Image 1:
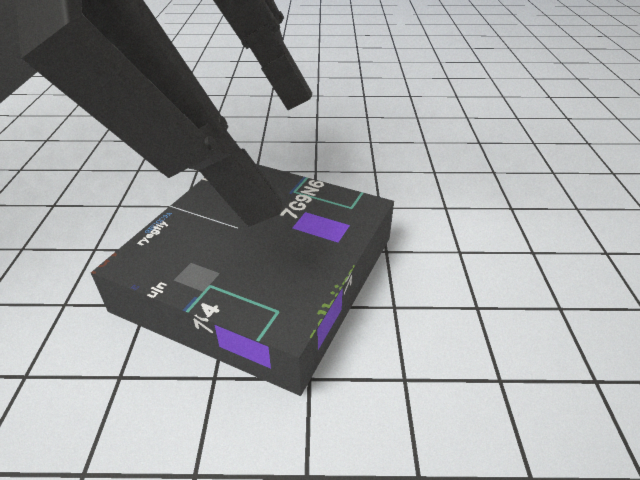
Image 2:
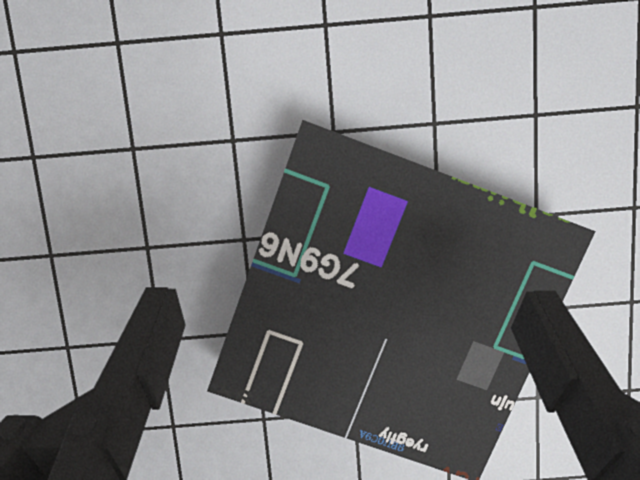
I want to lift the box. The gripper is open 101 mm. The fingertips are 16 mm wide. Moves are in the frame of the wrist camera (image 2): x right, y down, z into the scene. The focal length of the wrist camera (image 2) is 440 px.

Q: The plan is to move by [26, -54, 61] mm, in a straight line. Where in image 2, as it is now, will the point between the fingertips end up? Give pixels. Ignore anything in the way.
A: [400, 163]

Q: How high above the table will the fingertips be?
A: 1 mm

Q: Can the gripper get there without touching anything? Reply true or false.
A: false

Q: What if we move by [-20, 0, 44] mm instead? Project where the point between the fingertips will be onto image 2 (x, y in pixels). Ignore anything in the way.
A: [292, 290]

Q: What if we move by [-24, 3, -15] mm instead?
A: [264, 326]

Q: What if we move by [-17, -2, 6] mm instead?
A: [295, 298]

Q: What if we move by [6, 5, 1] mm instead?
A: [370, 324]

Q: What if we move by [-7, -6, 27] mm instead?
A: [325, 280]

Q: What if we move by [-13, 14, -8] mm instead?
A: [305, 362]

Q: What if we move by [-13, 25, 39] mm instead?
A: [310, 355]

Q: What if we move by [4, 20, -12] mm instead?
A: [368, 389]
